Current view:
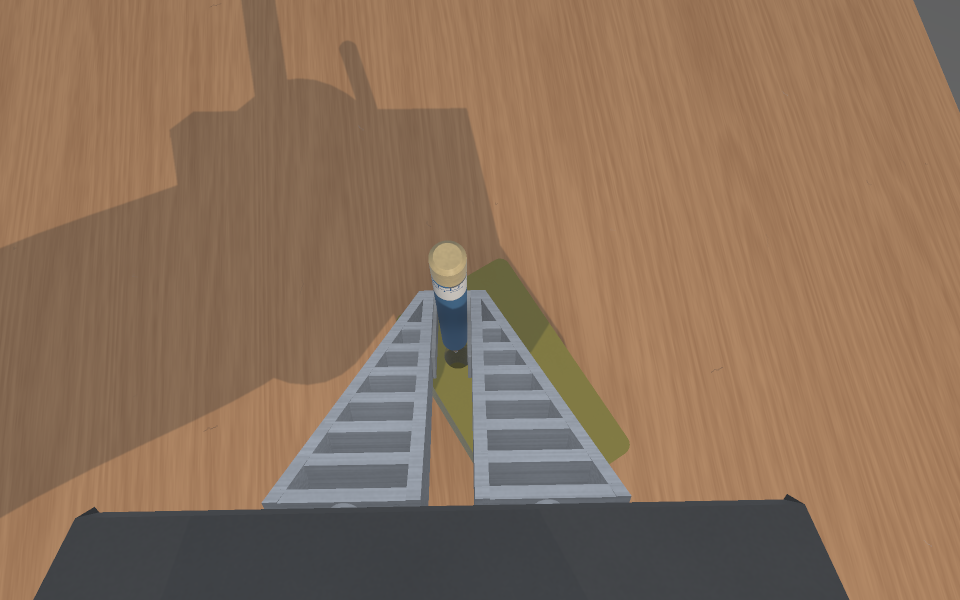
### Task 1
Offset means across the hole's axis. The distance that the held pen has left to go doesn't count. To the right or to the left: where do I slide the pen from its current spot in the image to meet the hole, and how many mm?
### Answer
To the right, 0.7 mm
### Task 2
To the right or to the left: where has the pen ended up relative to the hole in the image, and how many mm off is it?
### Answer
To the left, 0.7 mm
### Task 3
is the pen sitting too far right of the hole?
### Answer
no
